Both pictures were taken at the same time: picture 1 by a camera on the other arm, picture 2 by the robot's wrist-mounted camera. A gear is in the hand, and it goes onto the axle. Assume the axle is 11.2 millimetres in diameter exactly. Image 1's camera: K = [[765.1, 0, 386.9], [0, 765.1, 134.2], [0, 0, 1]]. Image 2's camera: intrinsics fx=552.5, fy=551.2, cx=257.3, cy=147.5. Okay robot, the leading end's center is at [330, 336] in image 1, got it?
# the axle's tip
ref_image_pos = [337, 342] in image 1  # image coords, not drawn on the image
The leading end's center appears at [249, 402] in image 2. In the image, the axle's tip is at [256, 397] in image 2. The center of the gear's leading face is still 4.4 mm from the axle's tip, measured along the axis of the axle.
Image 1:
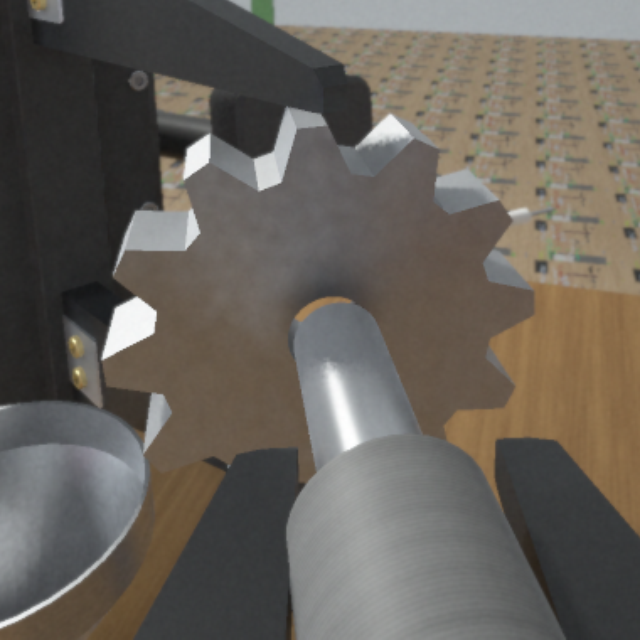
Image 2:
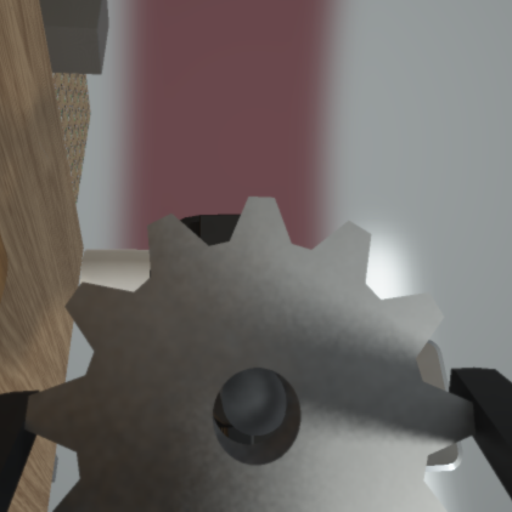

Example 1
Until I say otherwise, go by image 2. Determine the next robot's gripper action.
Move the gear 1 mm right. Then slide it straight on.
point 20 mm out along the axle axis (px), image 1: [317, 276]
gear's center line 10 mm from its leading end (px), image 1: [321, 302]
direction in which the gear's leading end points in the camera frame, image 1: [0.21, 0.25, -0.95]
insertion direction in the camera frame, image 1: [0.21, 0.25, -0.95]
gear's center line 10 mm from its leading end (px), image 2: [254, 411]
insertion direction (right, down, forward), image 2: [-0.09, 0.32, 0.94]
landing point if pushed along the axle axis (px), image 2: [247, 399]
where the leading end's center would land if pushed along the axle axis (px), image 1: [335, 353]
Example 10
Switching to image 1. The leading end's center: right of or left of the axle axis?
left
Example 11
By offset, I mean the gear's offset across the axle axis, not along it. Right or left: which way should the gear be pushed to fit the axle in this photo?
It should be pushed to the right.
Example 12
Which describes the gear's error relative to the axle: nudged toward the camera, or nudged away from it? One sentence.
It's nudged away from the camera.
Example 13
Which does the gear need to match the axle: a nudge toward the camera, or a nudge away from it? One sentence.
It needs a nudge toward the camera.
